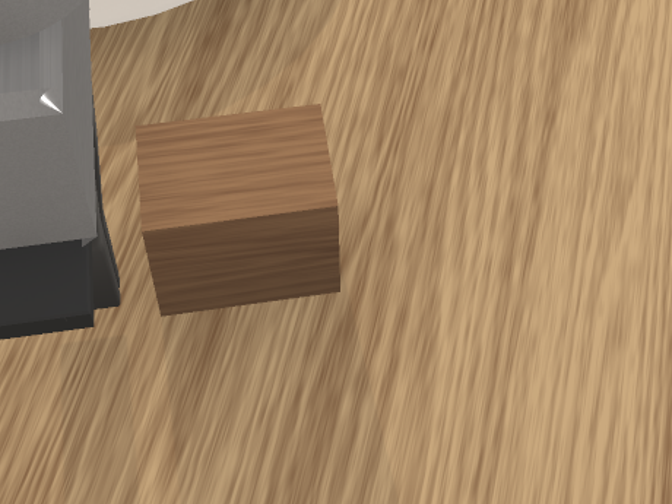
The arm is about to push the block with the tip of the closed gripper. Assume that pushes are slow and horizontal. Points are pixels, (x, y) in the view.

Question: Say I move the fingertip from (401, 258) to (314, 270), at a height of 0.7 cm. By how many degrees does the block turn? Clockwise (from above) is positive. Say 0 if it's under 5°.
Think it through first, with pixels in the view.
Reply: In the view, it goes mostly left.
The center of mass is at (240, 210). Projected to the push's height, it's at (243, 237).
The push's line passes below the center of mass.
Pushing left, below the center of mass, turns it clockwise.
Answer: 8
